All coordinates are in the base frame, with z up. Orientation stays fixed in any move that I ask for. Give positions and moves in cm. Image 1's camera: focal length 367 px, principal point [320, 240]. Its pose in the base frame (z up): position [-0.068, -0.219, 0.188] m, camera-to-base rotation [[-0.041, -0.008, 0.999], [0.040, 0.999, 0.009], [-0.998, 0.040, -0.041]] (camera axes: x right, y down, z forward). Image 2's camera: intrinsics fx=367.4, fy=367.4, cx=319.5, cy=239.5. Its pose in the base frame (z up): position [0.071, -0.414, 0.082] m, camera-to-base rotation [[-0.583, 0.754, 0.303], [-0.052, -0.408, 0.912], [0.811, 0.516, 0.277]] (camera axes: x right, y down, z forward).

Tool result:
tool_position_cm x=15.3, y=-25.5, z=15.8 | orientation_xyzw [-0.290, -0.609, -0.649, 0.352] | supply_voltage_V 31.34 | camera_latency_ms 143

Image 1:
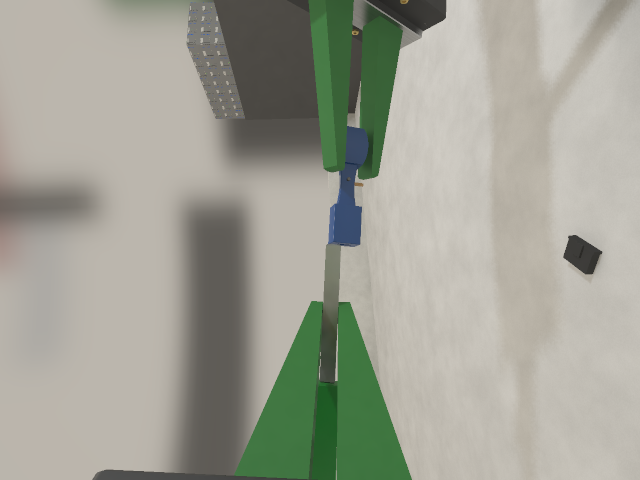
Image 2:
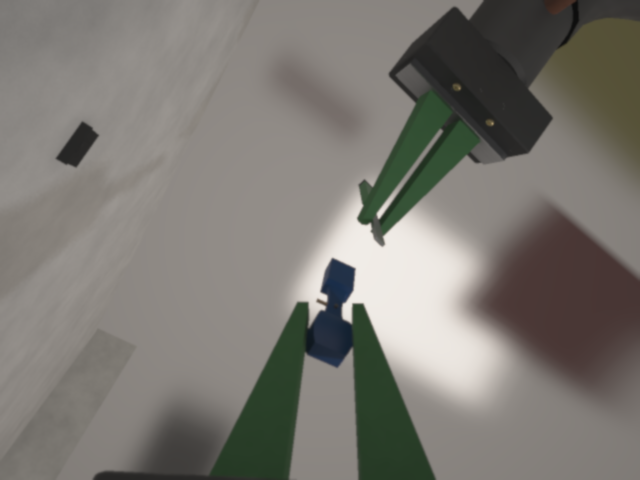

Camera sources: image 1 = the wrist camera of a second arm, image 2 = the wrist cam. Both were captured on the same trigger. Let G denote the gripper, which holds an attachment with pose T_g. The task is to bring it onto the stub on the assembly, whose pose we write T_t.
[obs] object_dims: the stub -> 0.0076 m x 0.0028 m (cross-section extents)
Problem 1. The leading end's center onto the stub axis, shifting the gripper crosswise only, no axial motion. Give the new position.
x=12.4, y=-25.7, z=16.6
